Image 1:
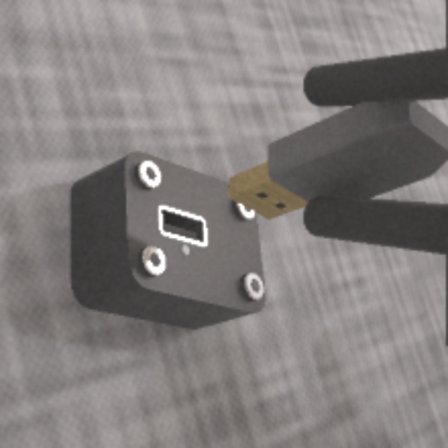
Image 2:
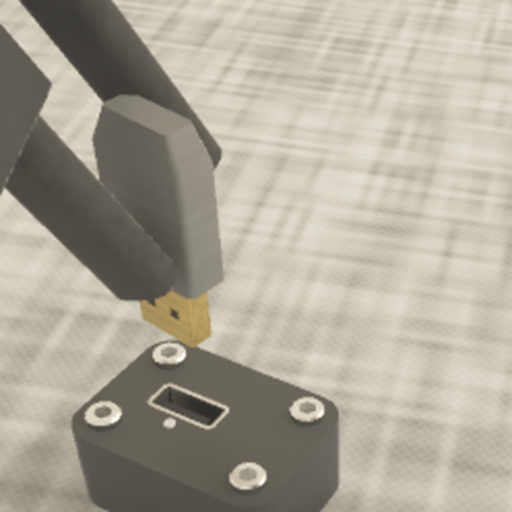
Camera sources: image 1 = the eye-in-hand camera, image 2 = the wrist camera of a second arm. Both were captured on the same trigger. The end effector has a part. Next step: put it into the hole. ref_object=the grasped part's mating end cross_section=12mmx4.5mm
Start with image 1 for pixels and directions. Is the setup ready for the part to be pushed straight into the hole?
Not yet. Roll the part 9.4 deg counterclockwise, as seen from its rear end. Then push it straight in.

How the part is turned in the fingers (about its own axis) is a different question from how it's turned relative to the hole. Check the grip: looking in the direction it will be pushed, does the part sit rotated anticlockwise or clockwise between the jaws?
It sits rotated clockwise between the jaws.

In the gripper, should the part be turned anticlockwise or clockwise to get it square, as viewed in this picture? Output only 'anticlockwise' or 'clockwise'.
anticlockwise

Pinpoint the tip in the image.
(248, 199)

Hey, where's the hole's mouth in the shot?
(183, 226)

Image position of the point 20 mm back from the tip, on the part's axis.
(333, 165)

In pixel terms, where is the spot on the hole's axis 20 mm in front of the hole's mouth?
(256, 196)

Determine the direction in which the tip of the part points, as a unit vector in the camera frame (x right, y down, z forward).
[-0.65, 0.34, 0.68]

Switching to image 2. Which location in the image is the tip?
(177, 327)

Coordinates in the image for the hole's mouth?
(188, 406)

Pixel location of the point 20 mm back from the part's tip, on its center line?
(162, 227)

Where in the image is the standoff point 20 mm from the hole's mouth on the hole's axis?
(176, 319)

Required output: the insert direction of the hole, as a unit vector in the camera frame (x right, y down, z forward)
[-0.07, 0.73, 0.68]

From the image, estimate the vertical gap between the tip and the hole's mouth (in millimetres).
18.0 mm

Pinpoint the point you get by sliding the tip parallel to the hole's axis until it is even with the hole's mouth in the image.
(188, 405)

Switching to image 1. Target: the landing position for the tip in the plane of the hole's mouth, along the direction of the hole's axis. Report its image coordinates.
(182, 225)
